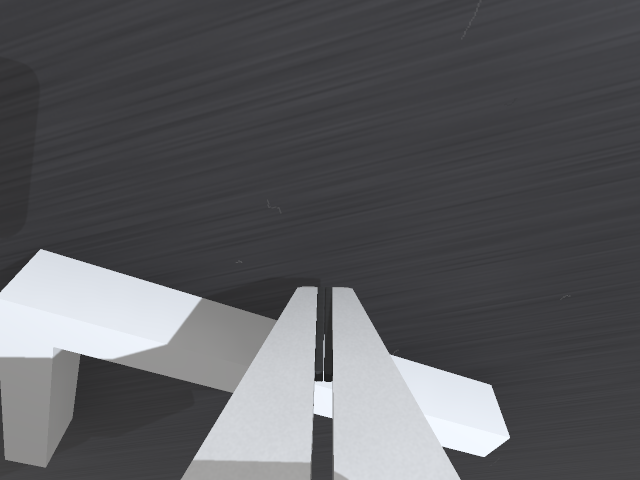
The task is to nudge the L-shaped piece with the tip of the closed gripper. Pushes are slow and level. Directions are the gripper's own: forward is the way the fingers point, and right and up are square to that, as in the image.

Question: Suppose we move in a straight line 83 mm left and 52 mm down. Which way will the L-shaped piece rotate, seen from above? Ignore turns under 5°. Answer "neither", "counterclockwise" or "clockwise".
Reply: counterclockwise

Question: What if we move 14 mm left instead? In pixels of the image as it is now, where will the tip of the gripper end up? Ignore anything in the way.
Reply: (278, 290)

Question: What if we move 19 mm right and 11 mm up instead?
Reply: (391, 262)
